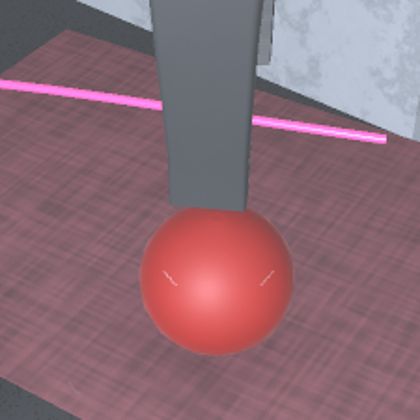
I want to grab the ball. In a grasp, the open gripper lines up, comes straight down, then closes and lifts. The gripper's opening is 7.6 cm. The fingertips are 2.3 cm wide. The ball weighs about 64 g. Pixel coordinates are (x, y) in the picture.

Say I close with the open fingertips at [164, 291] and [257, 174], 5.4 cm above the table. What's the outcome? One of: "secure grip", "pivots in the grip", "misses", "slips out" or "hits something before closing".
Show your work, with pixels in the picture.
Way in: clear.
The fingers overlap it by 0.5 cm from their tips.
They meet a corner or a slope.
That's too steep for friction to hold.
Answer: slips out
